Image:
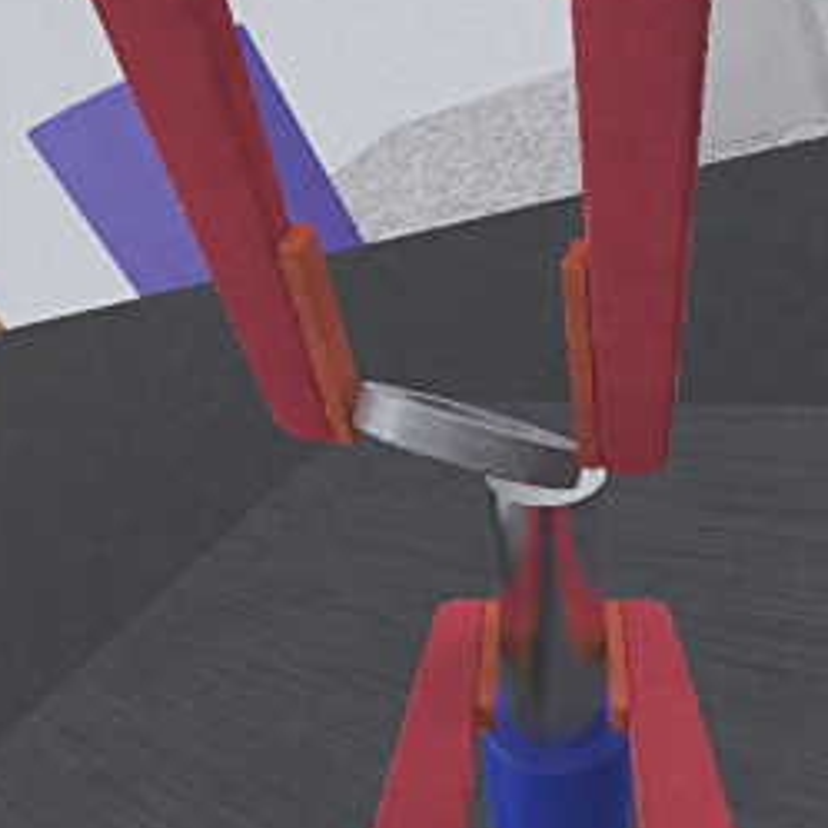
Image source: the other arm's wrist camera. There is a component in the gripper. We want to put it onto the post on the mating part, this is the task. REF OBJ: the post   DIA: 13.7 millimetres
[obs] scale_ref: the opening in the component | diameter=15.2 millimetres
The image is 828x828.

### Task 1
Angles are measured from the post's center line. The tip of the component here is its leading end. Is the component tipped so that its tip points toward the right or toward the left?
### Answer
Its tip points toward the left.

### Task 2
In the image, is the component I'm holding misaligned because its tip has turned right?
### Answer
No

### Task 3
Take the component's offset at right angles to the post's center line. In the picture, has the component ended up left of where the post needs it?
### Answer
Yes

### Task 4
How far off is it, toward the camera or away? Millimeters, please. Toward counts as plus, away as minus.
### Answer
+10.6 mm

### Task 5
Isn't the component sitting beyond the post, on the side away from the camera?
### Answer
No

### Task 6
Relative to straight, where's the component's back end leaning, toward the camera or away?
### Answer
It's leaning away from the camera.

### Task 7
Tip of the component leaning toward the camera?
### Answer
Yes

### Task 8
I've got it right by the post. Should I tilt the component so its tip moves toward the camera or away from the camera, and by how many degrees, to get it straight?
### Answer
Tip away from the camera, 26°
